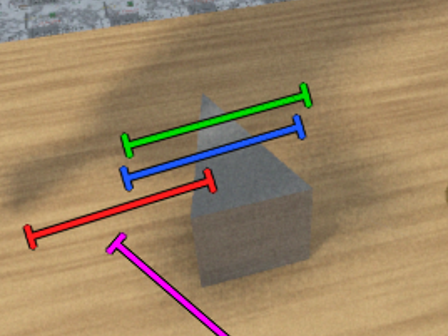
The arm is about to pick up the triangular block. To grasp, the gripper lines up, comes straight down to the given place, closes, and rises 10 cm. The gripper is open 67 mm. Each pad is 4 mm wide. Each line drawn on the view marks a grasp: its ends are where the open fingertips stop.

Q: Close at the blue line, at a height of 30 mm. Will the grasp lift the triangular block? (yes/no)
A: yes
